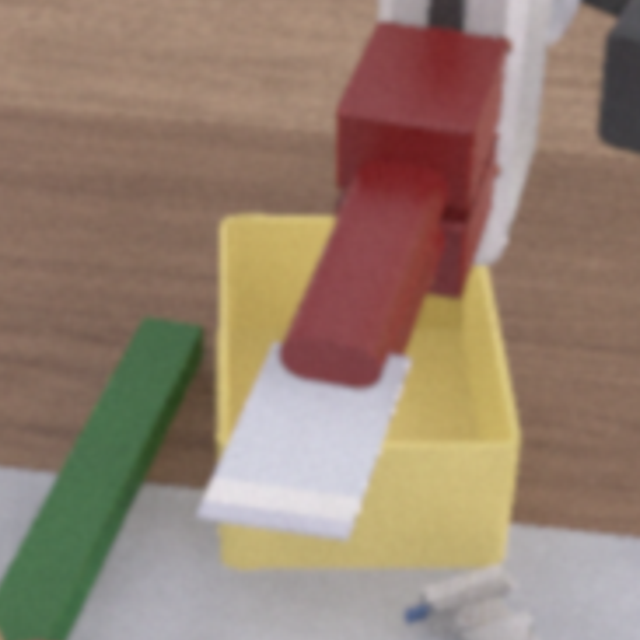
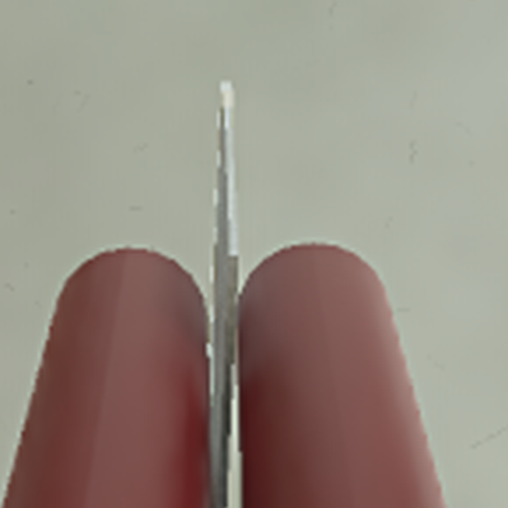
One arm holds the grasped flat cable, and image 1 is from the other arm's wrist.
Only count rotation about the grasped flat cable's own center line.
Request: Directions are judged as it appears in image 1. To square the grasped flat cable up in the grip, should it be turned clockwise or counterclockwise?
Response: clockwise
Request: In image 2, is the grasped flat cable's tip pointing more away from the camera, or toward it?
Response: away
